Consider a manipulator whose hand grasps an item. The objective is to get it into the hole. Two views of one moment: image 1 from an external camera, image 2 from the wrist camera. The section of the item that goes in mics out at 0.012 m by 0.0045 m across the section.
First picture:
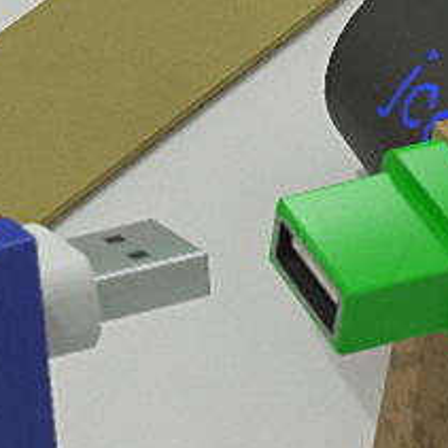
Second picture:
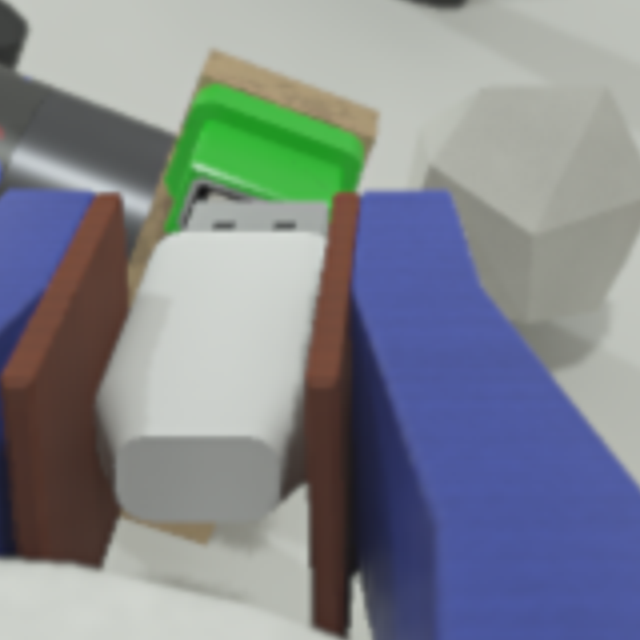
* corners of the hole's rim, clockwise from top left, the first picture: (280, 218), (340, 297), (333, 337), (274, 257)
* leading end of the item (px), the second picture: (261, 223)
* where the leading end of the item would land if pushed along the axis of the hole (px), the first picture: (317, 223)
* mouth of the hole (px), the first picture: (306, 277)
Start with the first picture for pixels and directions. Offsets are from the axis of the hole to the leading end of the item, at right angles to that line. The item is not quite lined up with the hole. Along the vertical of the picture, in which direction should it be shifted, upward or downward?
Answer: Downward
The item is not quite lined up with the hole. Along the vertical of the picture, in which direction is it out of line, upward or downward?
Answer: Upward
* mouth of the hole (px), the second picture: (250, 225)
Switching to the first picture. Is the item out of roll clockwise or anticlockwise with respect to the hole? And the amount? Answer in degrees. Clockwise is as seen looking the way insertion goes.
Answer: 22° anticlockwise
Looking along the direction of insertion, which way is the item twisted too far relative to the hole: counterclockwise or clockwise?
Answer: counterclockwise
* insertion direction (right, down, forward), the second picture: [0.00, -0.32, 0.95]
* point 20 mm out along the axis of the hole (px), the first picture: (121, 323)
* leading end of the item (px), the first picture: (182, 256)
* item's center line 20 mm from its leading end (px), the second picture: (236, 324)
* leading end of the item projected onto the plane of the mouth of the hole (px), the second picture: (276, 165)
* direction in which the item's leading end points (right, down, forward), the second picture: [0.00, -0.32, 0.95]
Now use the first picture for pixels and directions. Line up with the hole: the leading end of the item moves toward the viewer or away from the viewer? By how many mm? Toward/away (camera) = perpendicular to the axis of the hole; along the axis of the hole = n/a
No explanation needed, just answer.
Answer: 5.2 mm away
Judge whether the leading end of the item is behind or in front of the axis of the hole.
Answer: in front
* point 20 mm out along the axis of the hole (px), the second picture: (225, 316)
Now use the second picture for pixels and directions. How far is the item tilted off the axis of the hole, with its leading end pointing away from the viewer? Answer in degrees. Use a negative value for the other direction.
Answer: 0
